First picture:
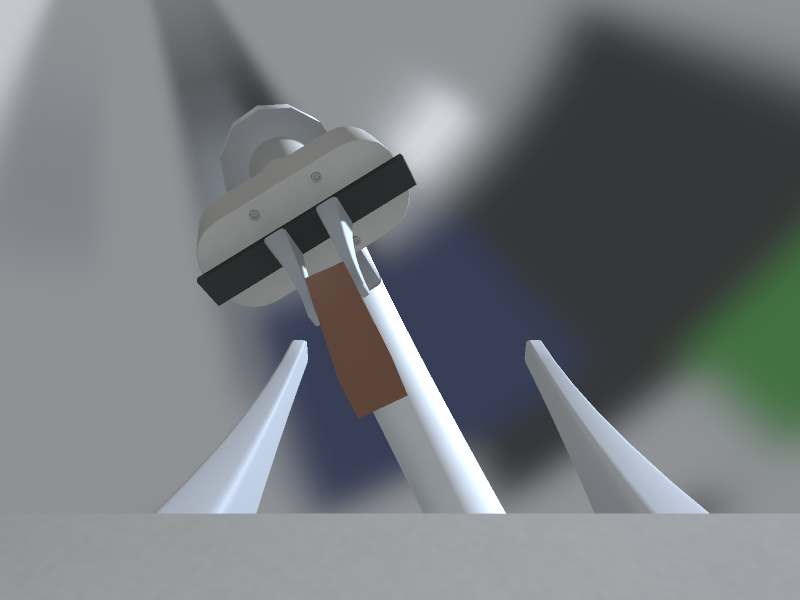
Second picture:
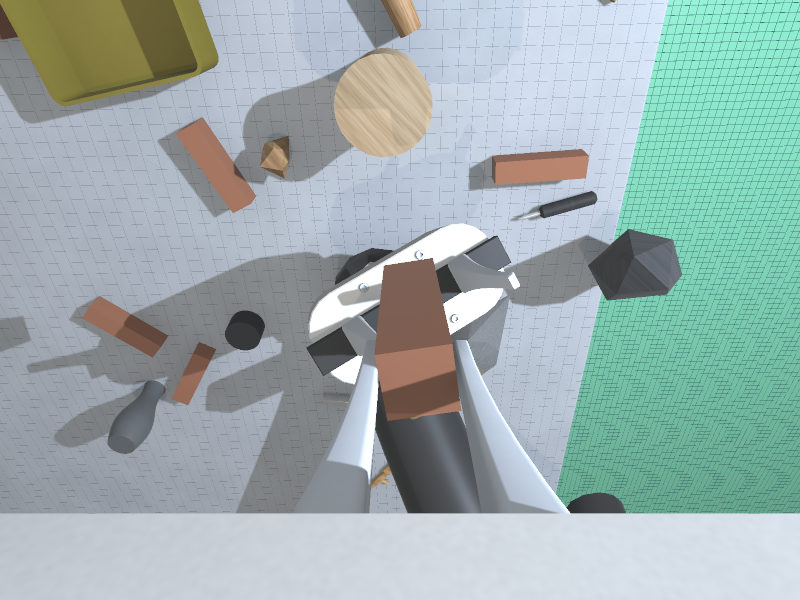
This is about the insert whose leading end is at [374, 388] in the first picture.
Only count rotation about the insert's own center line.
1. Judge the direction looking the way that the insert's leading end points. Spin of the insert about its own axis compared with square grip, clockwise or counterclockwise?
Counterclockwise
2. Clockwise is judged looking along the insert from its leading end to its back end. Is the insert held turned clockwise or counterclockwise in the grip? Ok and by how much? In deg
Clockwise, 9 deg
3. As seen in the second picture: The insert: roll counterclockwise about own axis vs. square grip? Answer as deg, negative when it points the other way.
+9
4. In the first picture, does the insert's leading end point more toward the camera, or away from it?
Toward
